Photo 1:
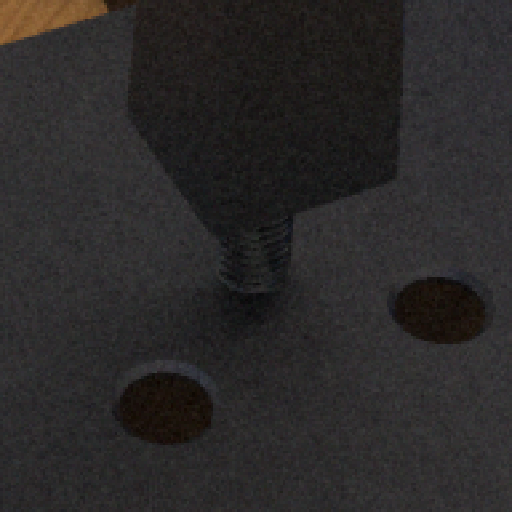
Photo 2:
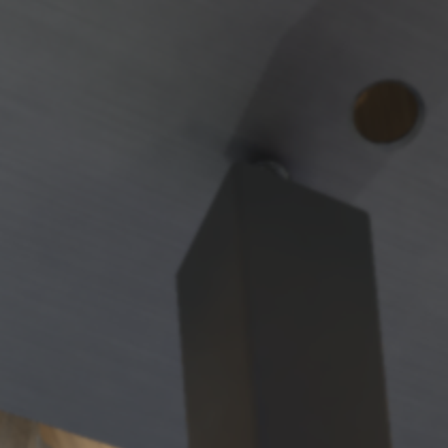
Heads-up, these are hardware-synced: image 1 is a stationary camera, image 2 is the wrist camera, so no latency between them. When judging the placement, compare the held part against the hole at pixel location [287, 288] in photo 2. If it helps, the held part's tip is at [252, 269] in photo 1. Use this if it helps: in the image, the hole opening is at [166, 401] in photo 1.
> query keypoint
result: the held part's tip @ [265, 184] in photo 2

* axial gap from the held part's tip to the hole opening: 1.3 mm
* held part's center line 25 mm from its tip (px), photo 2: [273, 276]
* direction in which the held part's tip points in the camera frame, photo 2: [0.00, -0.67, 0.74]

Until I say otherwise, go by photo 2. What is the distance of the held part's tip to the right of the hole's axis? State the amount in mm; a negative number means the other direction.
-1.9

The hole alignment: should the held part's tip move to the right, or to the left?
right
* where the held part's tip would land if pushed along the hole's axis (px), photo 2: [265, 180]
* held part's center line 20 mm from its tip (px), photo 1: [261, 128]

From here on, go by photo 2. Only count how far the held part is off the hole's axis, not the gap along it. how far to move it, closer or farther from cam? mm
farther, 19.3 mm

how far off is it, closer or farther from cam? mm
closer, 19.3 mm
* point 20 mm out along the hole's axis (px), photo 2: [295, 362]
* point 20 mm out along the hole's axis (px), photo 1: [171, 261]
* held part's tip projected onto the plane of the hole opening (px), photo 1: [251, 278]
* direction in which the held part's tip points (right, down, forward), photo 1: [-0.01, 0.72, 0.69]

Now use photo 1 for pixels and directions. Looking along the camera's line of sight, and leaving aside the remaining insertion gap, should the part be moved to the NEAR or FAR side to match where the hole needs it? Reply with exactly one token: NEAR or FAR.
NEAR
